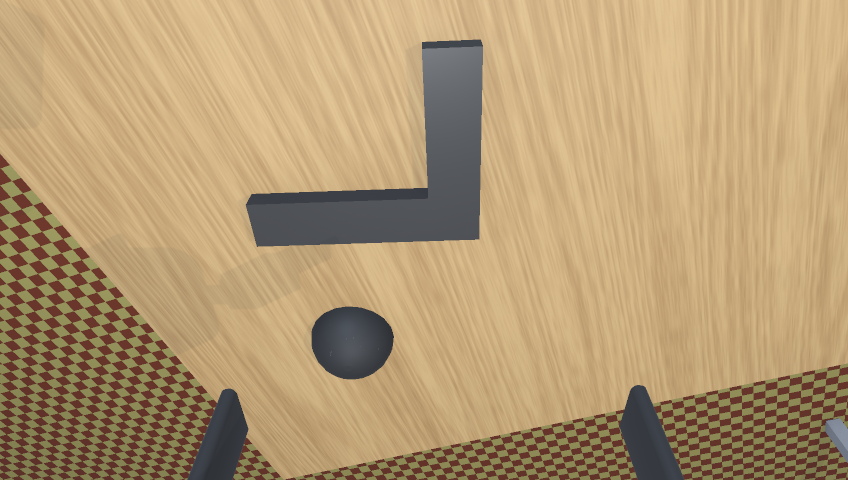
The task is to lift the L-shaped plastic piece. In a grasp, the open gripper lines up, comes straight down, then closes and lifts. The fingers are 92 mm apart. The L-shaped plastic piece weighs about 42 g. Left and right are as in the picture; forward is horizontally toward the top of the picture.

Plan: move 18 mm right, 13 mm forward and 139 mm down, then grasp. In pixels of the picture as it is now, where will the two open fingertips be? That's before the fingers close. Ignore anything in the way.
(365, 130) and (574, 127)

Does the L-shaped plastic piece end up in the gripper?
Yes.

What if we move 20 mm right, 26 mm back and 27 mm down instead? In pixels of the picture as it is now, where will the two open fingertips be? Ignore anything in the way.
(347, 392) and (644, 389)

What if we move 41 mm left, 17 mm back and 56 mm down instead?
(178, 305) and (443, 303)
